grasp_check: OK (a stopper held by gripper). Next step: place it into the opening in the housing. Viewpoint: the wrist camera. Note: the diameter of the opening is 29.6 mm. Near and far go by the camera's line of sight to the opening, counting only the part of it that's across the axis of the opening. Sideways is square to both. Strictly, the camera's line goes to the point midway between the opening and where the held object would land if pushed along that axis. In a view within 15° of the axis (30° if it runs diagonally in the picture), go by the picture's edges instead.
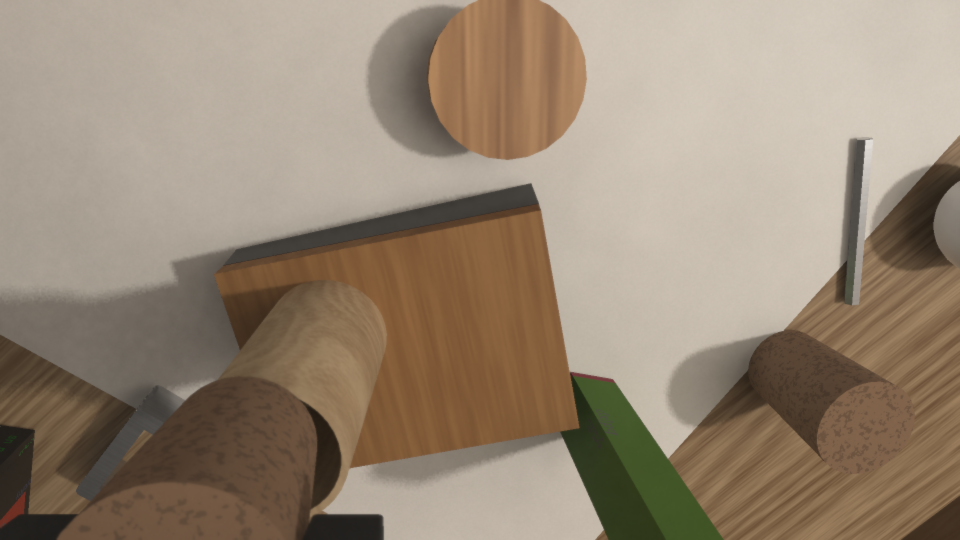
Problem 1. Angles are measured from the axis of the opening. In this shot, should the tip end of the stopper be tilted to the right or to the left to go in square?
It should be tilted to the right.

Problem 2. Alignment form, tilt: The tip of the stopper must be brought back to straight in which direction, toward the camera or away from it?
The tip must be brought back 11° toward the camera.

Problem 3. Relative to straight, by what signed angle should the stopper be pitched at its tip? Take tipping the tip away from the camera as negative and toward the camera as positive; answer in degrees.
+11°

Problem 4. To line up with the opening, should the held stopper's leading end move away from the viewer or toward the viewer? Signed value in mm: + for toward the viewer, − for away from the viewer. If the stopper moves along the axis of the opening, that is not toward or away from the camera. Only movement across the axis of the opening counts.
-3.7

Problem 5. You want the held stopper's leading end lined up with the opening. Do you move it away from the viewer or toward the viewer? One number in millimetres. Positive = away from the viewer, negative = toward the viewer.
+3.7

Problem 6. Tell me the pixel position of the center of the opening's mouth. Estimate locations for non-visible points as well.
(265, 456)

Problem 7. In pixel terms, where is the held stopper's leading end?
(243, 445)

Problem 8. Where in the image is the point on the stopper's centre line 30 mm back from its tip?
(201, 534)

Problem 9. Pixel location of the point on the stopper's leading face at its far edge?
(211, 505)

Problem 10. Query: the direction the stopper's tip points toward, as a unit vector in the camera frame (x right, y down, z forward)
[-0.14, -0.18, 0.97]

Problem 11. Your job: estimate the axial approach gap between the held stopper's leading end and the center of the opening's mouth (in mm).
4.5 mm

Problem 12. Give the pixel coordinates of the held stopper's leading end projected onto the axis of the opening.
(258, 470)

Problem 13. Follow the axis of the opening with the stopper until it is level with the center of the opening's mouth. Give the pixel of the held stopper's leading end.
(251, 431)

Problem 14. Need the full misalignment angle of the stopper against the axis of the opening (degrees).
12°
